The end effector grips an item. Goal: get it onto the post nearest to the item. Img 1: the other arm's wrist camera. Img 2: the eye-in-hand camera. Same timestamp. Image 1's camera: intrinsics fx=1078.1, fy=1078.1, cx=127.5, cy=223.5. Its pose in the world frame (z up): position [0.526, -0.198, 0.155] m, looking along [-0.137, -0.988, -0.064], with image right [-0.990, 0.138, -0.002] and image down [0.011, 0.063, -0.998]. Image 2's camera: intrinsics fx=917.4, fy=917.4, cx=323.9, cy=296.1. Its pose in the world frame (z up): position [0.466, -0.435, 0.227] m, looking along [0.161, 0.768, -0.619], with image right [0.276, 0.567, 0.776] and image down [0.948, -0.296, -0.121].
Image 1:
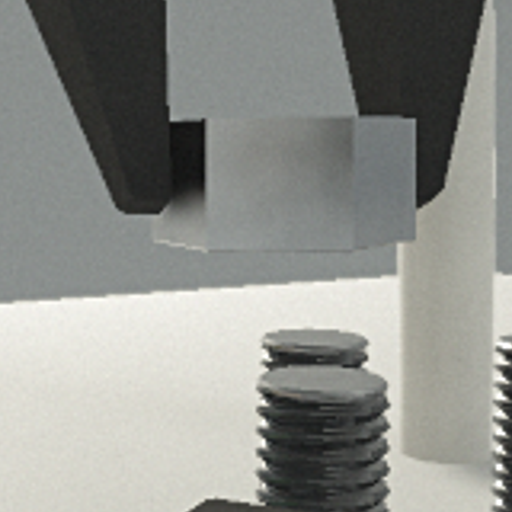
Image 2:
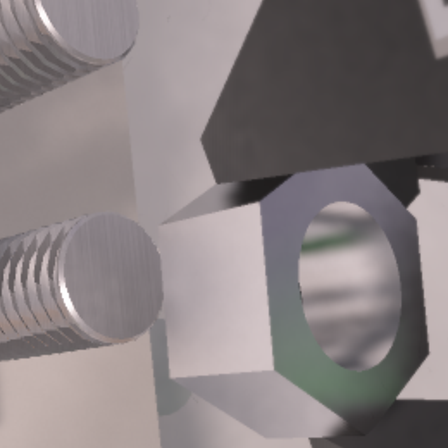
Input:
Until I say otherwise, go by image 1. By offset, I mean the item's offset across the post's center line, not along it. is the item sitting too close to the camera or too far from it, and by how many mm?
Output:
too close to the camera, 6 mm
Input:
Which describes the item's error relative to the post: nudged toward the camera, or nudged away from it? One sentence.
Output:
It's nudged toward the camera.
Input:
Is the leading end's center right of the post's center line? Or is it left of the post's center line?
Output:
left
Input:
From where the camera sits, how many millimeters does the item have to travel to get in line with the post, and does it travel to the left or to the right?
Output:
6 mm, to the right
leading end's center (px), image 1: (281, 241)
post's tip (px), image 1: (322, 378)
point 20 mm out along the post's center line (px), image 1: (323, 242)
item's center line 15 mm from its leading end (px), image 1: (281, 134)
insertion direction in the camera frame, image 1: [0.00, 1.00, 0.06]
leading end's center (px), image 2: (252, 300)
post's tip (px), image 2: (117, 276)
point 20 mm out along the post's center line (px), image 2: (214, 255)
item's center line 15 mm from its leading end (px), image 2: (340, 287)
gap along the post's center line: 21 mm
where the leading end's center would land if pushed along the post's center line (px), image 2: (151, 317)
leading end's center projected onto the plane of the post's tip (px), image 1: (280, 384)
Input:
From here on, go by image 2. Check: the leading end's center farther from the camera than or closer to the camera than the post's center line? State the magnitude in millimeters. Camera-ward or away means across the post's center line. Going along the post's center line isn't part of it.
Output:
farther, 5 mm
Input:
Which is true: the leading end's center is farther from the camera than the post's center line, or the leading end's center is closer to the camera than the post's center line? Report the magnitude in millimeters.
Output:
farther, 5 mm
